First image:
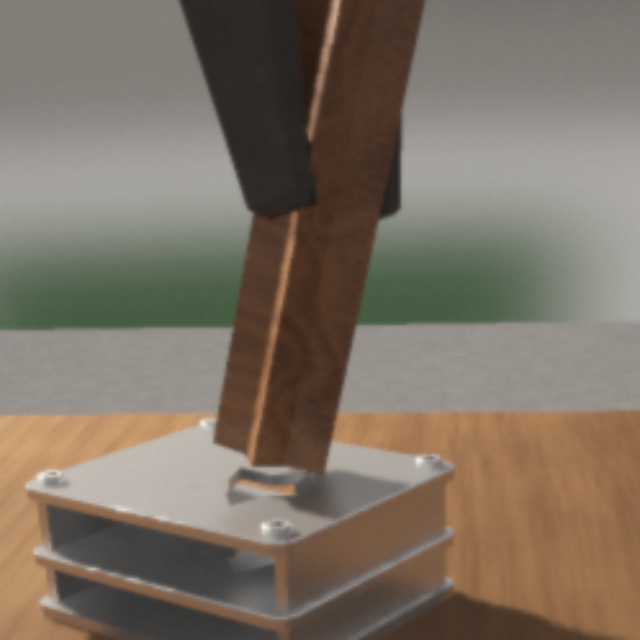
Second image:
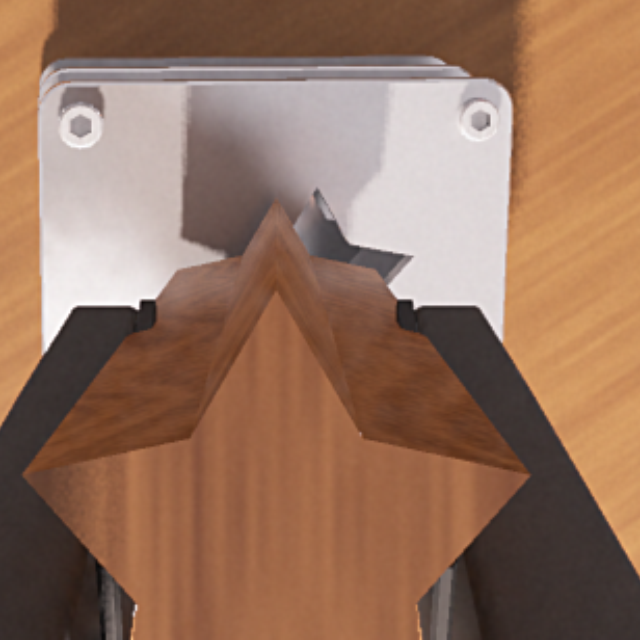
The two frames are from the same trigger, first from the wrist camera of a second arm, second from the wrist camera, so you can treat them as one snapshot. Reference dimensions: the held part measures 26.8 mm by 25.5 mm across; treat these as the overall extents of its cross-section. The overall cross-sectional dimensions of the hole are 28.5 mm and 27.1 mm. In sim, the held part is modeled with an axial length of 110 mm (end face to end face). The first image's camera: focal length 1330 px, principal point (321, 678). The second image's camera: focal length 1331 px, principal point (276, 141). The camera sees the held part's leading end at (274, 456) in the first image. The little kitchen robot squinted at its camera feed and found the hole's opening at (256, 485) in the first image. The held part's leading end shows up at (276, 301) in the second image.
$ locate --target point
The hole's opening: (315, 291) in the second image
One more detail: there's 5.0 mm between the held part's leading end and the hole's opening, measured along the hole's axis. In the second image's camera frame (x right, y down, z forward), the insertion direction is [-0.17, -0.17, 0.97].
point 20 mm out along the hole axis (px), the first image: (251, 394)
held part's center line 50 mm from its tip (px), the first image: (320, 223)
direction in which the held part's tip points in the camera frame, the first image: [-0.20, 0.90, 0.39]
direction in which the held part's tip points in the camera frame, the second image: [0.00, 0.00, 1.00]
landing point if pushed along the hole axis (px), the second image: (270, 291)
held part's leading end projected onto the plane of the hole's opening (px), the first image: (275, 478)
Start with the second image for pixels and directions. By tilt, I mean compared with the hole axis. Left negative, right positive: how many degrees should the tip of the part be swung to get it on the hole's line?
-10°
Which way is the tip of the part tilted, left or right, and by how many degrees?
Right, 10 degrees
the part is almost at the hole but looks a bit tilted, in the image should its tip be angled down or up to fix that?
its tip should be angled up.
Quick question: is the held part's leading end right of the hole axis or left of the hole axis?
left
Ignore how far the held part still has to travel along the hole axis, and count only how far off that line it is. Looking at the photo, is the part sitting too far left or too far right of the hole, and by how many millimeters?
Too far left, 6.4 mm
